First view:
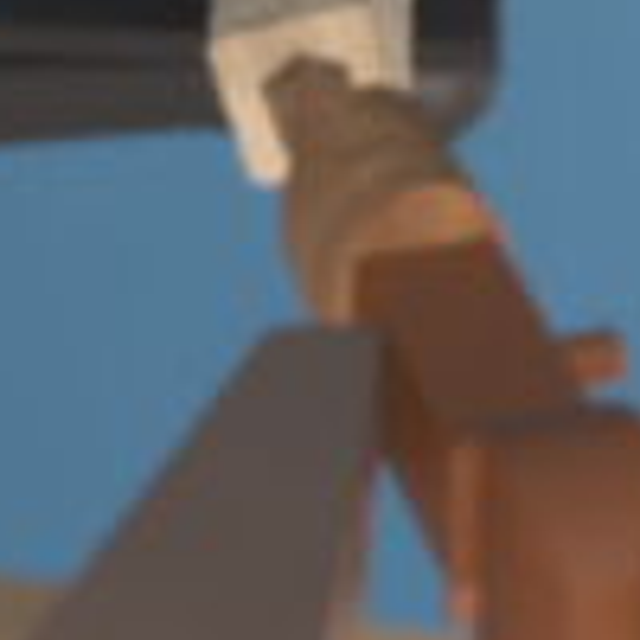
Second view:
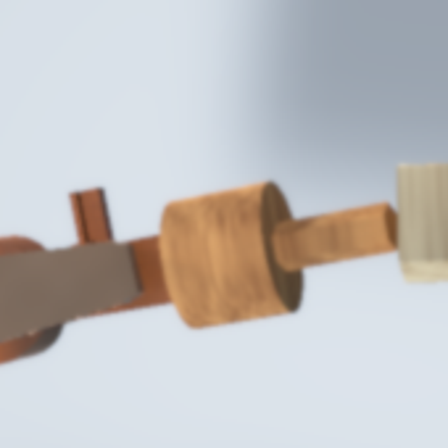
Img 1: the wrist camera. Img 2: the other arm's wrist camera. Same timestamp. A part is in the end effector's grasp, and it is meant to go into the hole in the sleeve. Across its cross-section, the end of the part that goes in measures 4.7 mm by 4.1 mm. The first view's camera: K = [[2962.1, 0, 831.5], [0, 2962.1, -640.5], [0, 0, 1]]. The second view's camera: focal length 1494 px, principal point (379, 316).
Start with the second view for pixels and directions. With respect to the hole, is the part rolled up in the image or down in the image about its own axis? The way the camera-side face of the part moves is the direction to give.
Down
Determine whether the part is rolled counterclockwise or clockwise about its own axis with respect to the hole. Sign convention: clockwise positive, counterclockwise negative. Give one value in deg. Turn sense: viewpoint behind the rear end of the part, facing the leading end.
17.1
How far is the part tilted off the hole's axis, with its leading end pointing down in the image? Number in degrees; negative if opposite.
-7.6
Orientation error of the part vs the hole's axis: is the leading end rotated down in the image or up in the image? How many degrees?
Up, 7.6 deg
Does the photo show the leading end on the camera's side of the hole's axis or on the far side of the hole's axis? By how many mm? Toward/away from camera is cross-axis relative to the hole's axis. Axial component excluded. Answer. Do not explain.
Far side, 0.2 mm
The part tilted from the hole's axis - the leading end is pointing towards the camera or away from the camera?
Towards
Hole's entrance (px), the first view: (309, 95)
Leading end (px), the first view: (312, 103)
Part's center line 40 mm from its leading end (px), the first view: (543, 536)
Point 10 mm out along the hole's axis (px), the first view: (302, 212)
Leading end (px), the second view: (392, 226)
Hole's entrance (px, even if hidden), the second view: (401, 225)
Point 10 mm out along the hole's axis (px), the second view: (293, 230)
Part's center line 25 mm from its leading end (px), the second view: (156, 270)
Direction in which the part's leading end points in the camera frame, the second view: [0.92, -0.15, -0.35]
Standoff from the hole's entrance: 0.8 mm
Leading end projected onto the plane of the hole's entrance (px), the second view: (401, 226)
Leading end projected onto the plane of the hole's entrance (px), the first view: (312, 95)
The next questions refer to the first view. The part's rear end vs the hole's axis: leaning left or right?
Right
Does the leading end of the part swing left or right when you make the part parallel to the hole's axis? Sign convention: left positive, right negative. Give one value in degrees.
-14.8
